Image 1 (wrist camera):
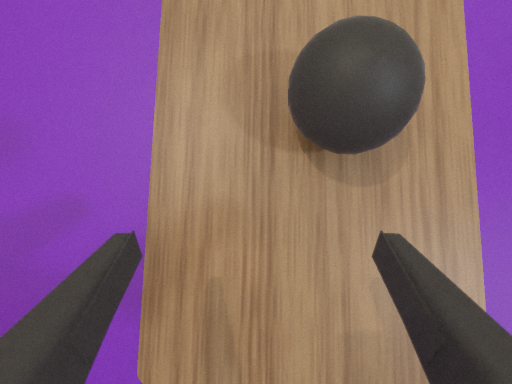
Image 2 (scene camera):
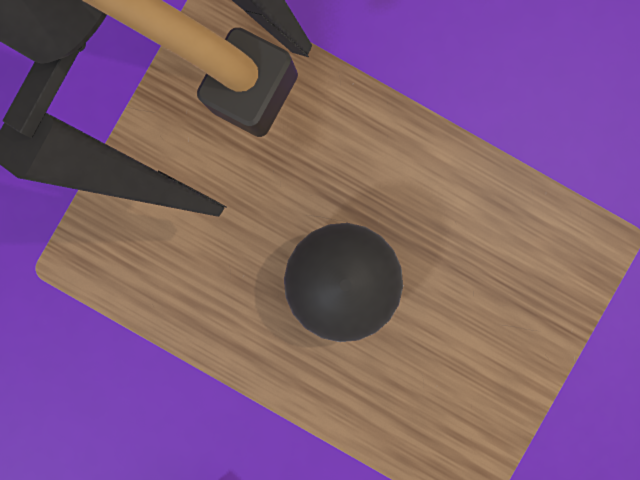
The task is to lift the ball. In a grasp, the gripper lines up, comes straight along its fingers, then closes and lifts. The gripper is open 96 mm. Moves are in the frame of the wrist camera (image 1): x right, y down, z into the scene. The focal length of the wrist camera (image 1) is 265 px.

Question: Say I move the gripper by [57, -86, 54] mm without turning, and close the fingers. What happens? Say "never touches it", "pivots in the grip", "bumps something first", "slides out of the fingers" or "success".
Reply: success

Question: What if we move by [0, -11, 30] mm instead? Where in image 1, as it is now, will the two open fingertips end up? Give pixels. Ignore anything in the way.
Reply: [164, 211] and [349, 212]

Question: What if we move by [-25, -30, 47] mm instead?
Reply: [131, 175] and [296, 175]
